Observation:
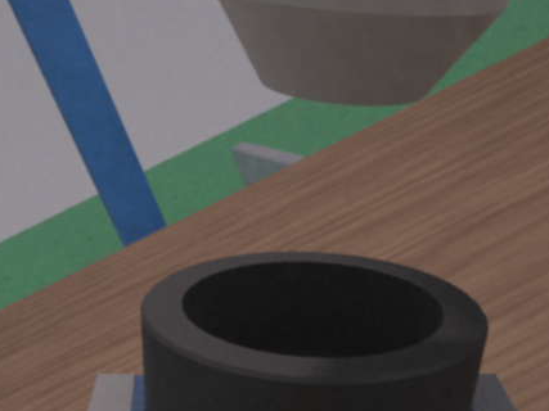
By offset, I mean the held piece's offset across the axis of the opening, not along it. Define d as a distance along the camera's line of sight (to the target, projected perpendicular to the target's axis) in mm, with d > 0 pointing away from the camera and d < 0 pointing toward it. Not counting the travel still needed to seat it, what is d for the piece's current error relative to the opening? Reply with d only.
-2.0
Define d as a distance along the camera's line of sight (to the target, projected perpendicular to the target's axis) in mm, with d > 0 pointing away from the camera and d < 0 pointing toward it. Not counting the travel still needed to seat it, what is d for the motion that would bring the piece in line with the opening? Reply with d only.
2.0
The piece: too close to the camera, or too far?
Too close
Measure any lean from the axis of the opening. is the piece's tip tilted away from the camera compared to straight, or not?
yes
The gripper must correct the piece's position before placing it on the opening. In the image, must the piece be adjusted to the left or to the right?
To the left
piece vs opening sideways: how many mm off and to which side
1.2 mm, right
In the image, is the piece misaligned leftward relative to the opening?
No
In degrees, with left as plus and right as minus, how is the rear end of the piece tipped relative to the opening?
-4°
